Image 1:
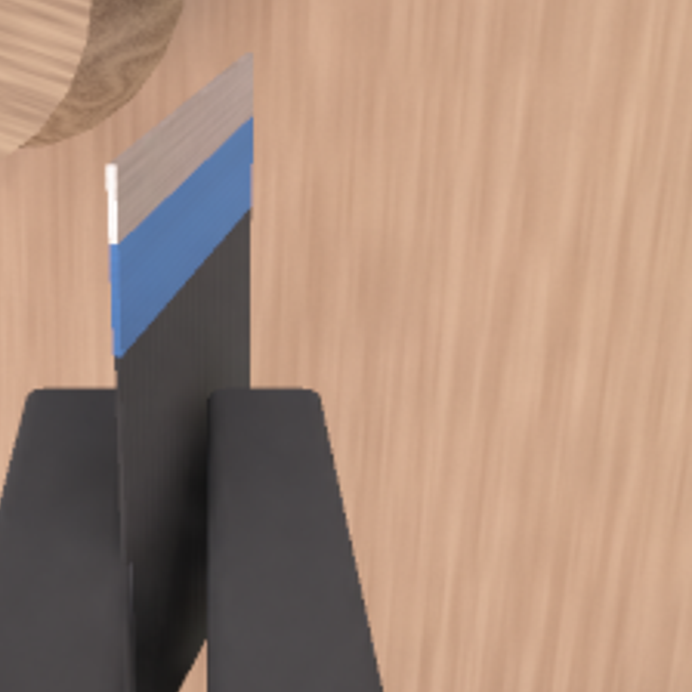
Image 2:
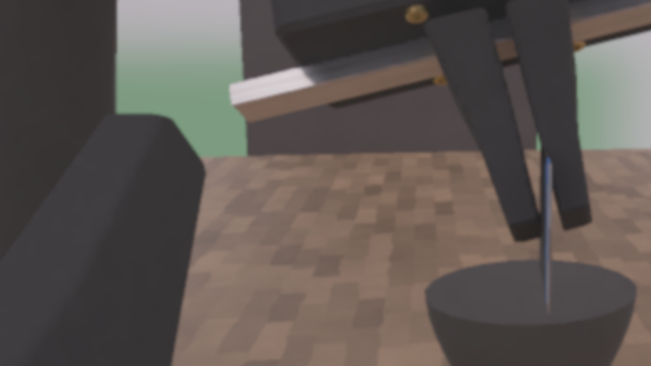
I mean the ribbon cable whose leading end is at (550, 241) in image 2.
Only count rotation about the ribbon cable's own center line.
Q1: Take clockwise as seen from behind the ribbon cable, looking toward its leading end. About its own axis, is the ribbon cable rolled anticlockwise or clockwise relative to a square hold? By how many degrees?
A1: 15 degrees anticlockwise
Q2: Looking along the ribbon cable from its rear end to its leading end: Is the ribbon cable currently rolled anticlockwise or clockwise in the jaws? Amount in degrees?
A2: 15 degrees anticlockwise
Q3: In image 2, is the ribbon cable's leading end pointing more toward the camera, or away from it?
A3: Toward
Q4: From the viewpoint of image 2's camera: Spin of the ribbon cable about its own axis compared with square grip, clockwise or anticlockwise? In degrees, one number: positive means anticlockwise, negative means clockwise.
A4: -15
